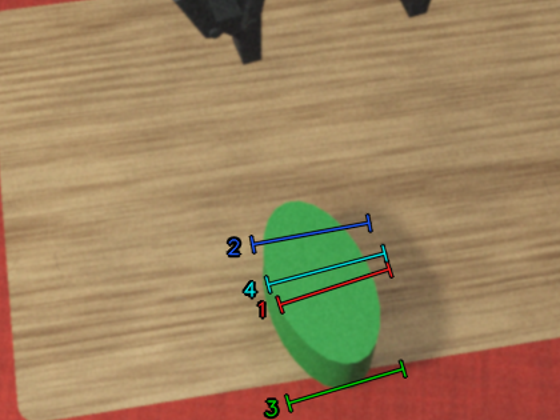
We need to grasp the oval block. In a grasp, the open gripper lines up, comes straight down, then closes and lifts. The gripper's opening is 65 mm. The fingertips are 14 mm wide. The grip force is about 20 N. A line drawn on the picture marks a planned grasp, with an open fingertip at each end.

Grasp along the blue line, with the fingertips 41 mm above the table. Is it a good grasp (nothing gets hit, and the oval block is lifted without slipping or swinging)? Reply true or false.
false
